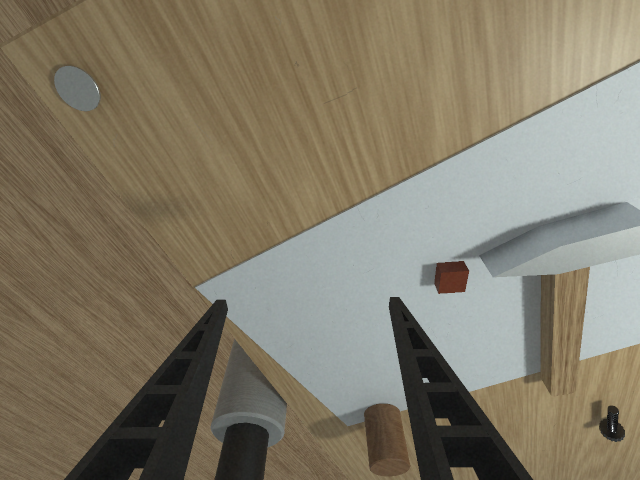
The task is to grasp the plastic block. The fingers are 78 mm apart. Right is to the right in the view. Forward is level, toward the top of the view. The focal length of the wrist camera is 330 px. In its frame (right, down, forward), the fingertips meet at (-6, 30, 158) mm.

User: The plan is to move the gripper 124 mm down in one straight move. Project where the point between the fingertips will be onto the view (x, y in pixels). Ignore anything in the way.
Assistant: (313, 188)

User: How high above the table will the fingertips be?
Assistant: -21 mm

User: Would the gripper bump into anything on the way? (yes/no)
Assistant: yes

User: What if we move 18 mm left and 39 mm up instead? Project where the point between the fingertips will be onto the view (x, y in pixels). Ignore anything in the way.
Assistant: (257, 376)

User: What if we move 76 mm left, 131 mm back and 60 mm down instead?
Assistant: (225, 361)

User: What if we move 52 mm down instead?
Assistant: (310, 241)

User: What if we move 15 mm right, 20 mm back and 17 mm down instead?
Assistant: (335, 306)

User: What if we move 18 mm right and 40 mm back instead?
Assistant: (341, 355)

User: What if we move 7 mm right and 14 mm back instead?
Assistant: (321, 322)
